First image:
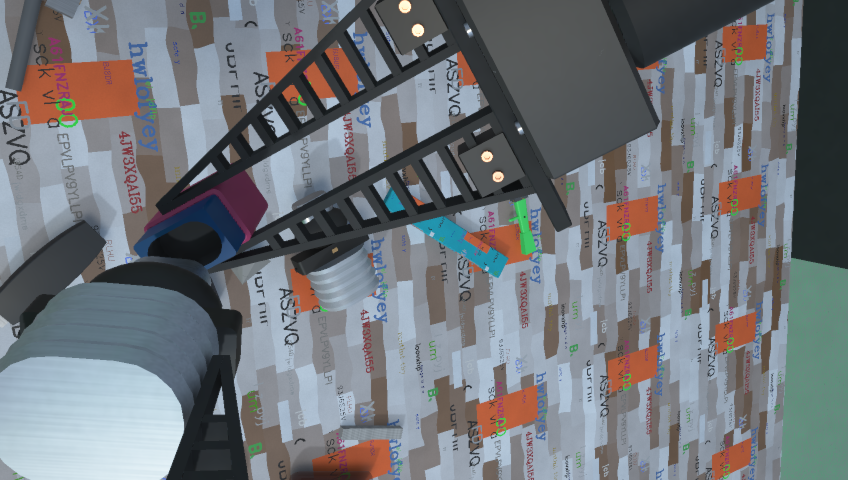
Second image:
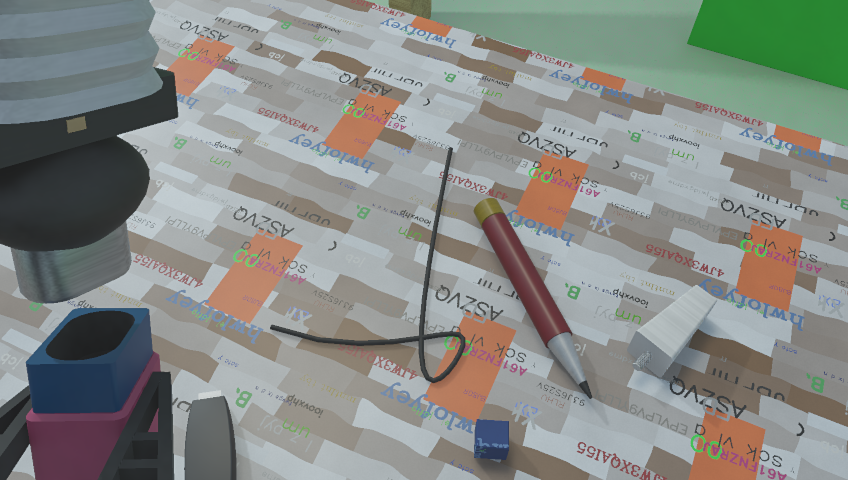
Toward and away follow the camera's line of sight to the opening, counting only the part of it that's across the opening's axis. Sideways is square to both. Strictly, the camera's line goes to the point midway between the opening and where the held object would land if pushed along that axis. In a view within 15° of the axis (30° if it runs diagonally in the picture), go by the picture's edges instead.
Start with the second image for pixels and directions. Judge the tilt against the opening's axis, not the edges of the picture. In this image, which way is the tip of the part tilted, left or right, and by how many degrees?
Right, 3 degrees
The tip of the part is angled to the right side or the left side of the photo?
It is angled to the right side.
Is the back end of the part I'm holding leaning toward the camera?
Yes.
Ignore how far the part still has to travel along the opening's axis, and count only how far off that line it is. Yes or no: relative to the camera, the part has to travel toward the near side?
Yes
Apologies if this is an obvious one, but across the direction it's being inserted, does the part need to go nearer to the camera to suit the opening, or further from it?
nearer
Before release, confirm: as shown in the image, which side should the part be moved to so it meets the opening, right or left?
Right
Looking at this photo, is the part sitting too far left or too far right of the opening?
It's sitting too far left.
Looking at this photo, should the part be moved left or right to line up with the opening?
It should be moved right.
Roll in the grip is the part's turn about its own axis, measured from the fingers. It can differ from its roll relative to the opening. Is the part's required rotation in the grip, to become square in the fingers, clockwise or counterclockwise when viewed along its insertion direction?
Counterclockwise
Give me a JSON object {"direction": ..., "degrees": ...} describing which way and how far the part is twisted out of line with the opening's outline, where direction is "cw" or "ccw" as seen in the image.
{"direction": "cw", "degrees": 37}
